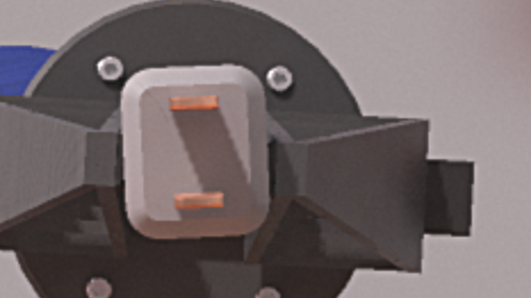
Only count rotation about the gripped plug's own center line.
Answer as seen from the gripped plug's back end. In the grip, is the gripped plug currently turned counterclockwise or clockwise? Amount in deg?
Clockwise, 6°
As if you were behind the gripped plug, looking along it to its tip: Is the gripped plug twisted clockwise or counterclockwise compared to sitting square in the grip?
Clockwise
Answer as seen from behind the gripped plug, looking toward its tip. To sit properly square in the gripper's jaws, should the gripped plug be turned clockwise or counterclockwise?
Counterclockwise
